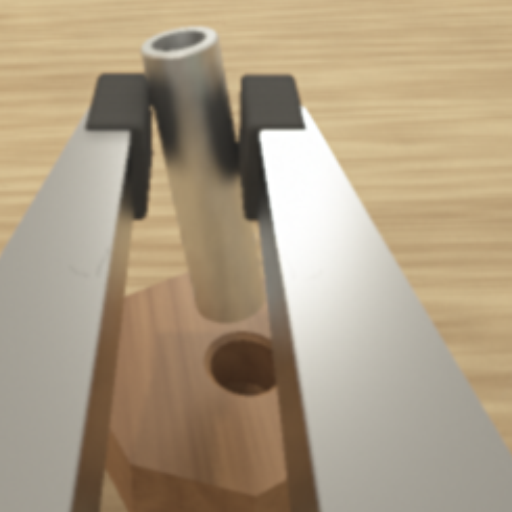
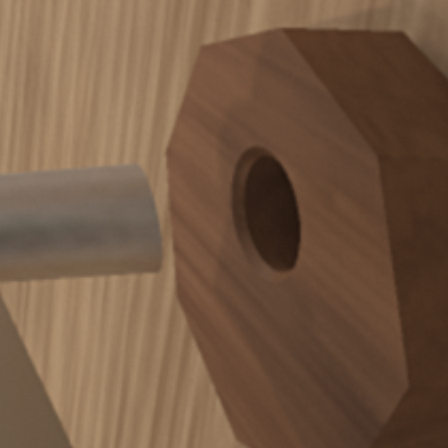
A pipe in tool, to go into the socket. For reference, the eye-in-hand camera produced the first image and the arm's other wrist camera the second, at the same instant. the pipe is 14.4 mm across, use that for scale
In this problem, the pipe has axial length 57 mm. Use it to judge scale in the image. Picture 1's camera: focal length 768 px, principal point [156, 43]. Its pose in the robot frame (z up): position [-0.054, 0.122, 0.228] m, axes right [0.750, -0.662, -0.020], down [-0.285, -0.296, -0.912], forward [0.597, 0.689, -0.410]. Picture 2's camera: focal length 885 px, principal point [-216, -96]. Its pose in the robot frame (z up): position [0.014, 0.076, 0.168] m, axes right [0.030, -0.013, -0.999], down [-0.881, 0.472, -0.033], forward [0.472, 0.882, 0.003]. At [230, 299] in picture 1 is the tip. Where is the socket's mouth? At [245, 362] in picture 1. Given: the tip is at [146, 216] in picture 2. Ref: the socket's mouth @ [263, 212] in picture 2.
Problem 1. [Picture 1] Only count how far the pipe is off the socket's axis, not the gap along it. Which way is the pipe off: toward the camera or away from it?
Away from the camera, 2.7 mm.
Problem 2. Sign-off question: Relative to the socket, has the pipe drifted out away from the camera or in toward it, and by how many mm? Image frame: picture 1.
Out away from the camera, 2.7 mm
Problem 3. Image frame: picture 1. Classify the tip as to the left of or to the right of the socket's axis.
Left
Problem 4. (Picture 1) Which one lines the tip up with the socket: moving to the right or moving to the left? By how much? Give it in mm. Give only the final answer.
3.5 mm right
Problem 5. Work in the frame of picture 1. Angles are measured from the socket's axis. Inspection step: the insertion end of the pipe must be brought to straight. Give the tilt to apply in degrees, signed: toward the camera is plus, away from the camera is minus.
-4°
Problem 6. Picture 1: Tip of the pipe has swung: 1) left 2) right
2
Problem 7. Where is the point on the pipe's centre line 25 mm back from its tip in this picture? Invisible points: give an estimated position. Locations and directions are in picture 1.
[209, 193]
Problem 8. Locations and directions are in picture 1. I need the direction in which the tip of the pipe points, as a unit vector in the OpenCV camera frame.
[0.19, 0.93, 0.33]
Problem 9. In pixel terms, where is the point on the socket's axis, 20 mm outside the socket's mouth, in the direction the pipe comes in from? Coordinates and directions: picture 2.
[114, 207]
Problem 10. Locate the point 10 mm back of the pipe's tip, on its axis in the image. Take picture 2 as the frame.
[72, 222]
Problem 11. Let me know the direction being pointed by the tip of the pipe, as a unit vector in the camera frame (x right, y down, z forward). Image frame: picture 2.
[0.99, -0.12, -0.12]
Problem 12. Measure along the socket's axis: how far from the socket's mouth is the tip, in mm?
14.2 mm
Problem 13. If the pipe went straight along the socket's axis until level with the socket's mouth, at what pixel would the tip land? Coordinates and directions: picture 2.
[248, 220]
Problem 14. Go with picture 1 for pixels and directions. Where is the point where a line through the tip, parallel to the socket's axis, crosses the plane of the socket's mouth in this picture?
[229, 350]
